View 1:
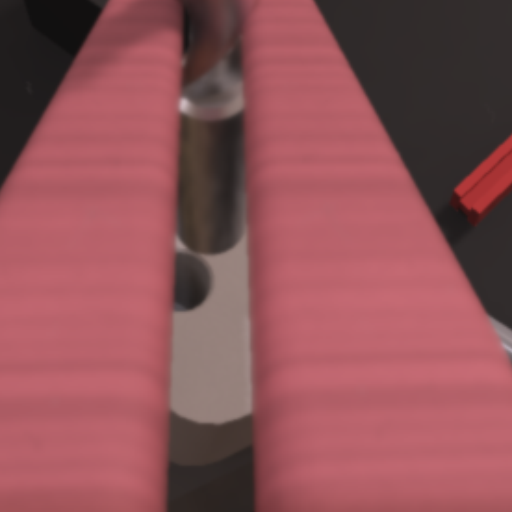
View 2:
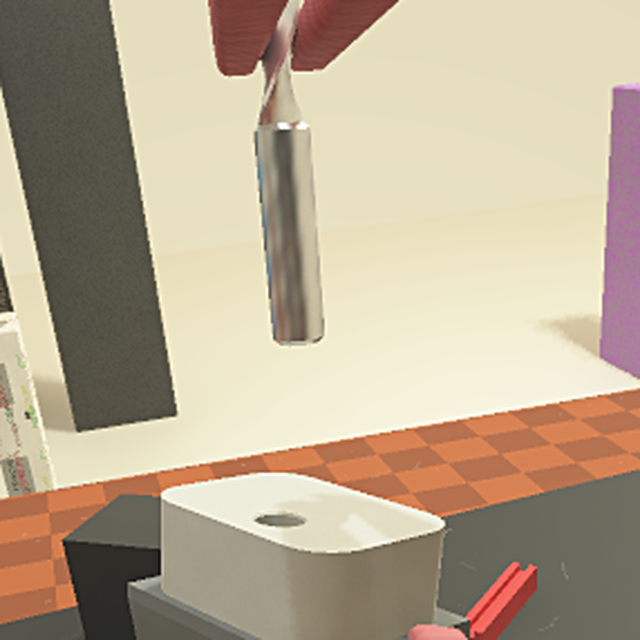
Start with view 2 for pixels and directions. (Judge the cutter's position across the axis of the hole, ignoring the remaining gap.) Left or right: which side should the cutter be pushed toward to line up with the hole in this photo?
left
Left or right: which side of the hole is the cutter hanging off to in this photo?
right
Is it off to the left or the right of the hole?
right
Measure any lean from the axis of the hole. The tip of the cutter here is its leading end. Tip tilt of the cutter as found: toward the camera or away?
As found, the tip is tilted 3° away from the camera.
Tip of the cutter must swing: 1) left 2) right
1
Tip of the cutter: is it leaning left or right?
Right.
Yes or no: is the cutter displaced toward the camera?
Yes
